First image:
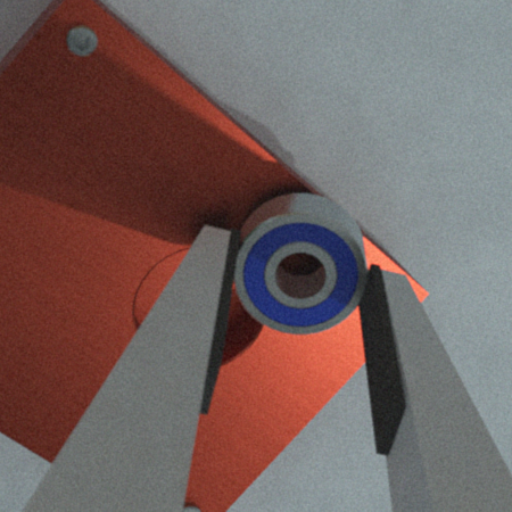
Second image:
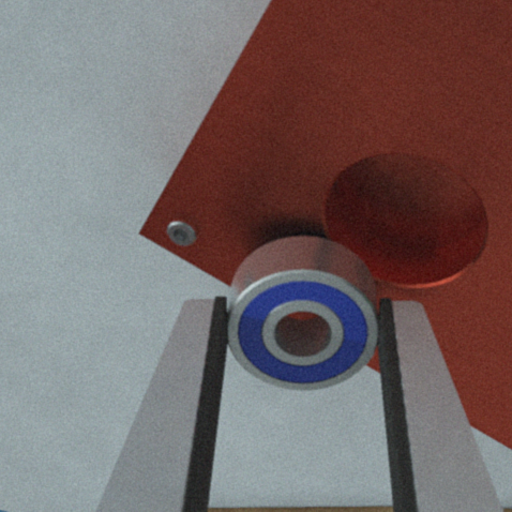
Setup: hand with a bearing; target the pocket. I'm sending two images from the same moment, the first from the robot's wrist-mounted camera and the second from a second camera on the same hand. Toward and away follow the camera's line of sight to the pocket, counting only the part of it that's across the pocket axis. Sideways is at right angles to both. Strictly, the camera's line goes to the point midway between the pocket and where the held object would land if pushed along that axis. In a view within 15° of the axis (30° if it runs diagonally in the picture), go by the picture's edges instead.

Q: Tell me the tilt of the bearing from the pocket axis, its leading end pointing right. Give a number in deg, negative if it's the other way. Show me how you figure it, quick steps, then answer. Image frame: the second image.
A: Leading end at [303, 297]
10 mm back along its center line: [302, 340]
If it were straight, that would be at [286, 345]
The difference has a component of 14.8 px right
At about 7.27 px/mm, that's 14.8 / 7.27 = 2.0 mm
Its back end leans asin(2.0 / 10) = 12° that way, so its leading end points left
Answer: -12
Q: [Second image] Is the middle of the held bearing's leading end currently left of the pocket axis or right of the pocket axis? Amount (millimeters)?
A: left, 10.3 mm
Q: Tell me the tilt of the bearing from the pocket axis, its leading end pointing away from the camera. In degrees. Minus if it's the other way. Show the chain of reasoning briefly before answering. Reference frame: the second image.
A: If it were straight, the bearing would be seen about 44° from end-on
It's seen about 36° from end-on
Its back end leans 44 - 36 = 8° closer to the camera, so its leading end points farther from the camera
Answer: 8
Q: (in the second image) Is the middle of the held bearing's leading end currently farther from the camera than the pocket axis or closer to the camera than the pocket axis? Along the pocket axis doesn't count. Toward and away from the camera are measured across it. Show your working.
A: The second image: leading end at [303, 297], pocket at [403, 224]
The first image: leading end at [300, 253], pocket at [201, 309]
Let g be the gap along the axis, d the offset away from the second image's camera, and s the offset to the right in the second image
s ≈ -10.3 mm
In the second image it looks 14.0 mm out along the axis: 0.61 g + 0.79 d + 0.05 s = 14.0
In the first image it looks -2.7 mm out along the axis: 0.43 g - 0.65 d - 0.62 s = -2.7
Solving: g = 3.1 mm, d = 16.0 mm
Answer: farther
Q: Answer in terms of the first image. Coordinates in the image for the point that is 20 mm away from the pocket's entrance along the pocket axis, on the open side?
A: [222, 364]
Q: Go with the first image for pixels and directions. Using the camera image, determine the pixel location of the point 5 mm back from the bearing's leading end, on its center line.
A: [300, 266]
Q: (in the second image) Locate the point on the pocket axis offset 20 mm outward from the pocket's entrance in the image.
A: [377, 322]
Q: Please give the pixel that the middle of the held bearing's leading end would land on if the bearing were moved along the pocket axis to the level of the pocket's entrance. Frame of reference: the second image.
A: [308, 283]
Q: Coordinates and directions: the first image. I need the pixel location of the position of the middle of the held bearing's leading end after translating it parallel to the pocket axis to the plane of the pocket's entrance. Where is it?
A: [295, 247]
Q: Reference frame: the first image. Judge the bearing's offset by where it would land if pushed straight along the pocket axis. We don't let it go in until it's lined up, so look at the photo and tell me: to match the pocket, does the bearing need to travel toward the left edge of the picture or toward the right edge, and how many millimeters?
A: Toward the left edge, 18.9 mm
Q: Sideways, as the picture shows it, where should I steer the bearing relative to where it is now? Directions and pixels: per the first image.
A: Further left
